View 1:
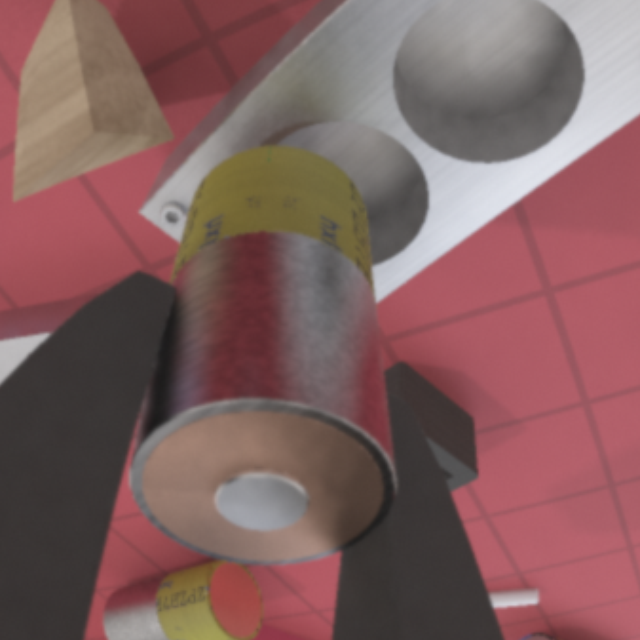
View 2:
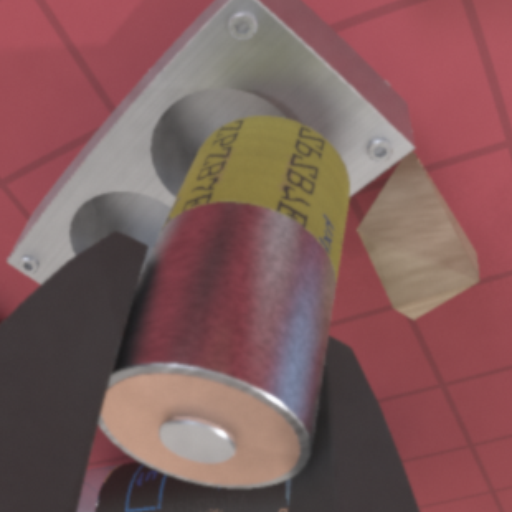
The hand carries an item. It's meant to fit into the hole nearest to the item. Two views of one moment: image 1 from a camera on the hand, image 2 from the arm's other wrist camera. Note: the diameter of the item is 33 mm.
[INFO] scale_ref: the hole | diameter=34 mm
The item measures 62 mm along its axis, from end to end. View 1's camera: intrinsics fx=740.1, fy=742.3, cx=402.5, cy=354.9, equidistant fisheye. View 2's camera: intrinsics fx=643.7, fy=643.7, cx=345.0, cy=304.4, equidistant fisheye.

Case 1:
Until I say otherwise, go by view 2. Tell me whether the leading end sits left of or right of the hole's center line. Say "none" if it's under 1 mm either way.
Right
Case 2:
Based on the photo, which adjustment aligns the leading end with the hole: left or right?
Left
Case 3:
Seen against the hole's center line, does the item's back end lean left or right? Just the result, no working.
Left
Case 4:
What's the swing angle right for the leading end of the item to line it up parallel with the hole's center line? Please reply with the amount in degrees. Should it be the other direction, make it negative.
-5
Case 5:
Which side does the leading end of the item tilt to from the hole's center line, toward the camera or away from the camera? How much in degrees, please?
Toward, 3°
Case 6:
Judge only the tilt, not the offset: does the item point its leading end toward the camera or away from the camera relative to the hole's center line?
Toward
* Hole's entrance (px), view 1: (341, 200)
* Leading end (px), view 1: (277, 225)
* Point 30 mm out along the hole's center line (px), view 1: (329, 299)
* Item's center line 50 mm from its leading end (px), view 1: (264, 429)
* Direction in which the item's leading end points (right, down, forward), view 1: [-0.10, -0.67, 0.74]
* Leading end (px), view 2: (271, 182)
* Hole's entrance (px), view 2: (225, 156)
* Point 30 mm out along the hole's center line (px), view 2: (201, 243)
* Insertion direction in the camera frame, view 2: [0.00, -0.71, 0.71]
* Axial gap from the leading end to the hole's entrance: 9 mm
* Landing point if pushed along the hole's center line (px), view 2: (275, 158)
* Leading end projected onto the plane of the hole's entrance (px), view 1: (284, 197)
